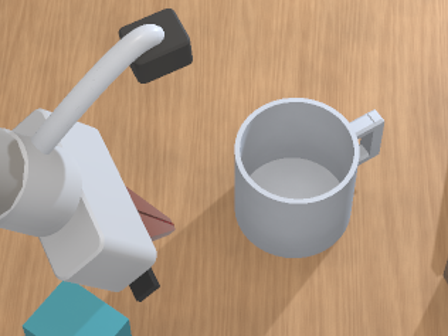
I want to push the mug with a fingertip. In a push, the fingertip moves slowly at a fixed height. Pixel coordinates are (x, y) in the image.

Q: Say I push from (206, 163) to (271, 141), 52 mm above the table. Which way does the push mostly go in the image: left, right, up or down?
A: right

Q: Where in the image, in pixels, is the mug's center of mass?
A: (301, 180)

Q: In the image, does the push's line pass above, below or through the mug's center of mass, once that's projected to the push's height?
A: Above it

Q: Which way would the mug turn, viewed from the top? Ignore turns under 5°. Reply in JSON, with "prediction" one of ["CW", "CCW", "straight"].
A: {"prediction": "CW"}
